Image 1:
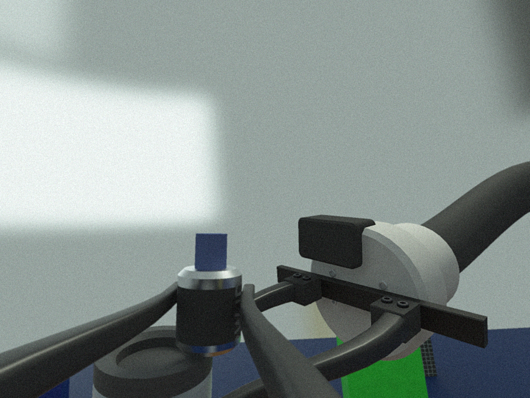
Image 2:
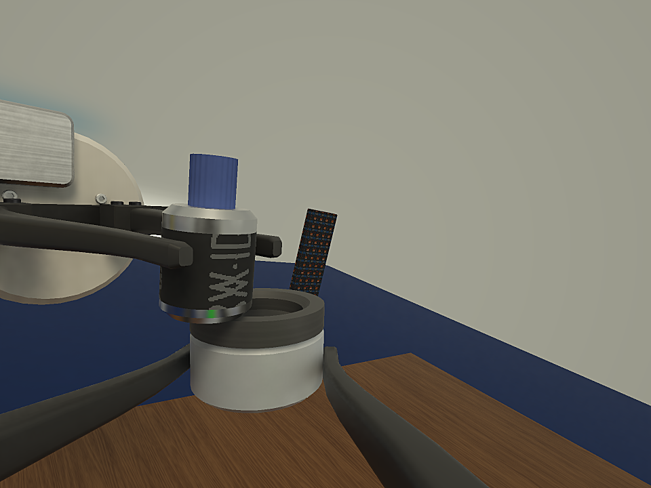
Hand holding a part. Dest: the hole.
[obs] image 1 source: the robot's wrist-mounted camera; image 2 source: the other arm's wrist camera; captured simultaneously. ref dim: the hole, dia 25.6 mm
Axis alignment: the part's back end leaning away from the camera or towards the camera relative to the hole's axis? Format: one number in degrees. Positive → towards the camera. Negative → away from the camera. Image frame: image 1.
-4
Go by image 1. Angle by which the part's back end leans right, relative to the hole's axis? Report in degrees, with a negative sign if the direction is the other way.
0
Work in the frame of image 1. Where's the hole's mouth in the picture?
(157, 347)
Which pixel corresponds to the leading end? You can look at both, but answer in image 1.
(208, 345)
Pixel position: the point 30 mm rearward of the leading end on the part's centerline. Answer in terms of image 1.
(210, 257)
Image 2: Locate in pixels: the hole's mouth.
(259, 301)
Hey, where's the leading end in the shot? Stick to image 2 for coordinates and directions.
(206, 311)
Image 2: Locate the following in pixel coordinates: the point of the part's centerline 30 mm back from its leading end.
(212, 192)
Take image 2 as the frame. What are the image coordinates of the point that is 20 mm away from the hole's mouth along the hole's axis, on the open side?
(259, 233)
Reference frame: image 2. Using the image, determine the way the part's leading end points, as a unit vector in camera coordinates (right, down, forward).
[-0.09, 0.99, 0.13]
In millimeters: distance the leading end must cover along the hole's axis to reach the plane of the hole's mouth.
0.8 mm
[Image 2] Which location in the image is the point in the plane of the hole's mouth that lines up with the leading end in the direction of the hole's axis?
(206, 314)
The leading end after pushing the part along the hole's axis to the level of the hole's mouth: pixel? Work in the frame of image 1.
(208, 348)
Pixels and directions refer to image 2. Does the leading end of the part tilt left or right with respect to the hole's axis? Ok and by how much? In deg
left, 3°
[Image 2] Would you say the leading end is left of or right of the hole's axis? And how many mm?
left, 13.8 mm
